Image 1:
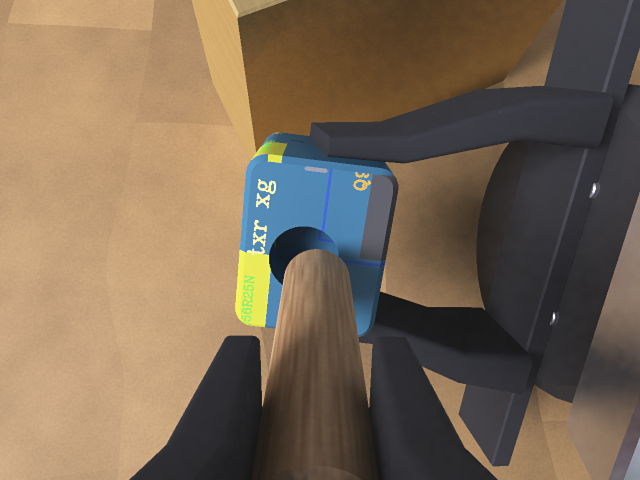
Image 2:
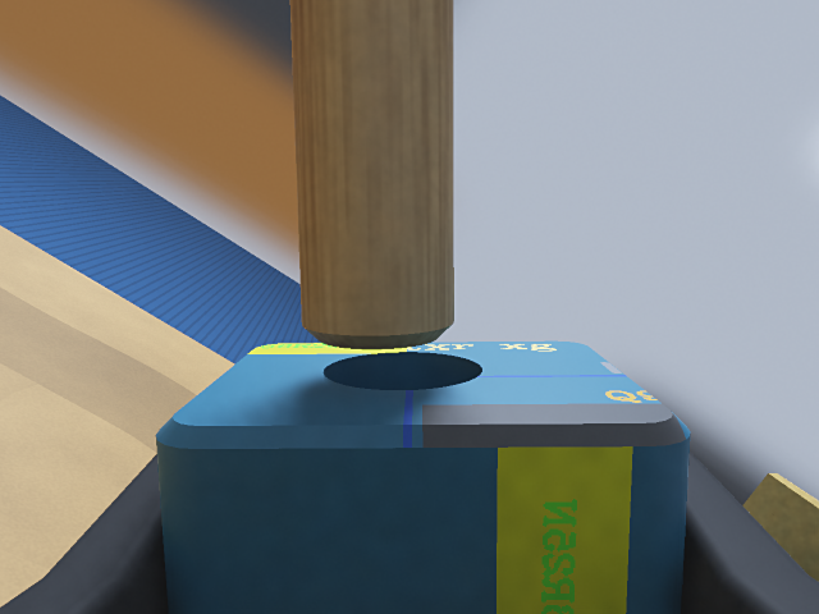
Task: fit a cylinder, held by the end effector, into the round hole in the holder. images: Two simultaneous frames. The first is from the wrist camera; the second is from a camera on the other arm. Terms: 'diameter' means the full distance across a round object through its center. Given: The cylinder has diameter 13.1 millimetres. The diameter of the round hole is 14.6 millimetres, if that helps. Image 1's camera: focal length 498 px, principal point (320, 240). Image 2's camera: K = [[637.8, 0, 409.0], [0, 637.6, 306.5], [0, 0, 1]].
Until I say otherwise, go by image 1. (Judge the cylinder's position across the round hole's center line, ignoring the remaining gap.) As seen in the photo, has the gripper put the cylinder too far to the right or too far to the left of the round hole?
It has put it too far to the right.
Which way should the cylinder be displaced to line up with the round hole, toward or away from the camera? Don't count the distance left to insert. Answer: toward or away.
toward
